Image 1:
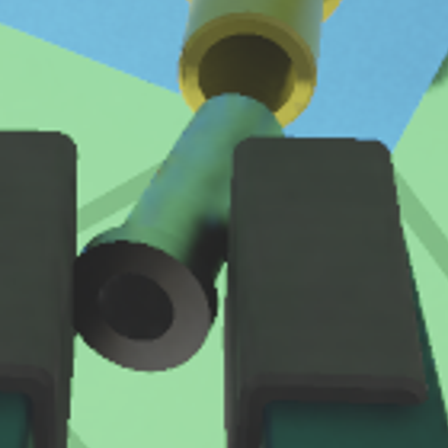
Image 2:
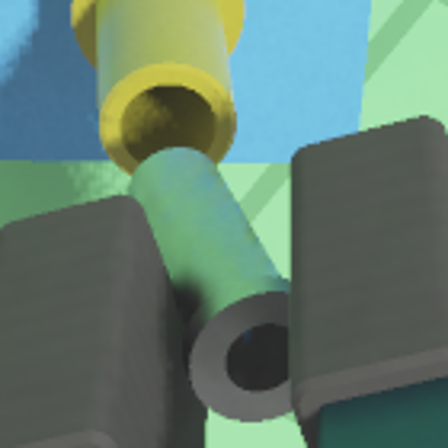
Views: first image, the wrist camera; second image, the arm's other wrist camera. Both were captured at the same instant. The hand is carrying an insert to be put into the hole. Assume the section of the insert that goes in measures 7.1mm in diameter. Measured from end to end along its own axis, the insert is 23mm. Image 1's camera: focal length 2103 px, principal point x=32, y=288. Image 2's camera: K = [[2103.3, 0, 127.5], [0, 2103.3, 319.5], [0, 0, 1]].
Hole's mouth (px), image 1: x=246, y=77

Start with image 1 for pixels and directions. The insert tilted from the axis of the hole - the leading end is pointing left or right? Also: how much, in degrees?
12° right

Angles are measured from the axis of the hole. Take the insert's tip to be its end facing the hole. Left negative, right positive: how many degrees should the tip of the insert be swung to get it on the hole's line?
-12°
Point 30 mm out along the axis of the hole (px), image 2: x=187, y=347
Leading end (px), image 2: x=174, y=192
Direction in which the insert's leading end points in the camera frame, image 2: [-0.22, -0.50, 0.84]
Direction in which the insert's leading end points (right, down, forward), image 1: [0.35, -0.50, 0.79]
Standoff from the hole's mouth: 10 mm

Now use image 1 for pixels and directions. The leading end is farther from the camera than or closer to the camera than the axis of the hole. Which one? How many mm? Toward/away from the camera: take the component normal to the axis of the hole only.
0 mm
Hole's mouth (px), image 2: x=168, y=127

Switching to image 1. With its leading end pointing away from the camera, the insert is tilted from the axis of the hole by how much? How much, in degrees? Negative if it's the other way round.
0
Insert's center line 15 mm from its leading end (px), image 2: x=228, y=293
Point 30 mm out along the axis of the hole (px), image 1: x=213, y=298
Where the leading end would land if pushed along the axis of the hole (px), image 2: x=168, y=129
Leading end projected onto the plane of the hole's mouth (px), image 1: x=246, y=76
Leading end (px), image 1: x=237, y=139
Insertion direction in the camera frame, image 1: [0.15, -0.55, 0.82]

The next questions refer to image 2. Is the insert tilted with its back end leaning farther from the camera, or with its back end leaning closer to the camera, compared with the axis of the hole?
Closer
